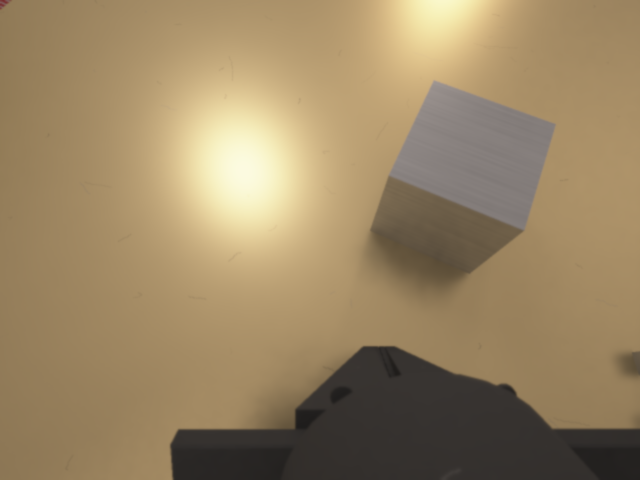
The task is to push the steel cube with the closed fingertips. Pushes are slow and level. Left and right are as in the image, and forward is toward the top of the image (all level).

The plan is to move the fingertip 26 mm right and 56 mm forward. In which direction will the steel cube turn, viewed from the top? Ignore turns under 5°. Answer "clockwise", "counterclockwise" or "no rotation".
no rotation
